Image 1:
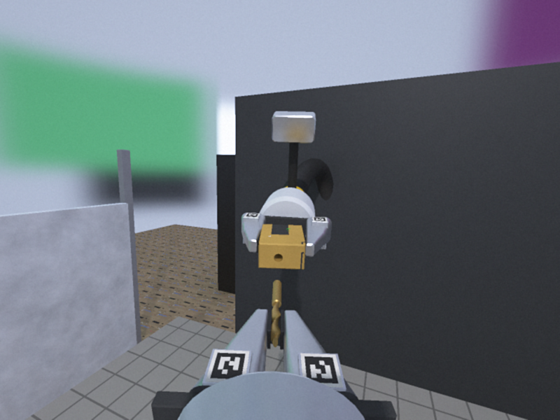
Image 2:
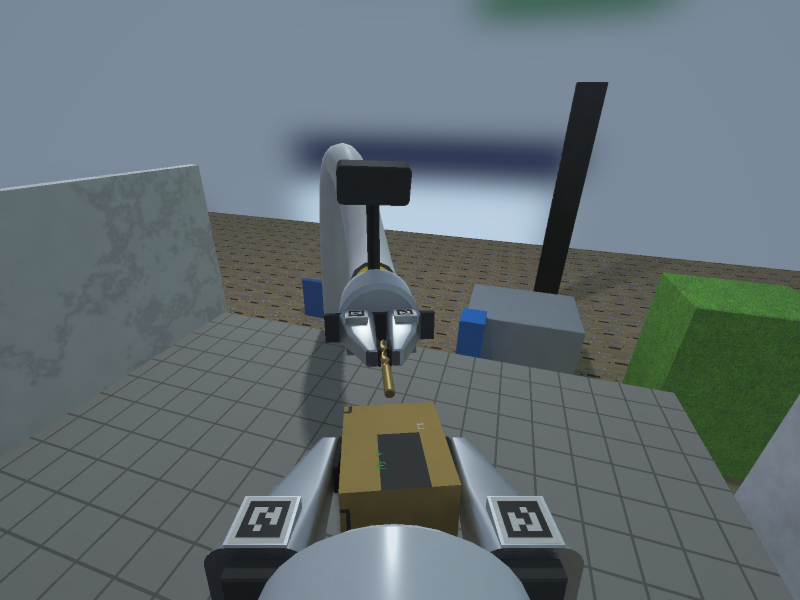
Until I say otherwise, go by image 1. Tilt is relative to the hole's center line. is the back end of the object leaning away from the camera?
no

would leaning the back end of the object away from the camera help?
yes

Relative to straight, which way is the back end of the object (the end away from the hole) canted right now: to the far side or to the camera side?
Camera side

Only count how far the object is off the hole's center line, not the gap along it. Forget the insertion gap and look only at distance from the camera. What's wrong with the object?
Too far from the camera.

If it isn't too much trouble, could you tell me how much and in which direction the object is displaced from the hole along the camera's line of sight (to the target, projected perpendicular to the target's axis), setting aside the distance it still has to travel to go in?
4 mm away from the camera
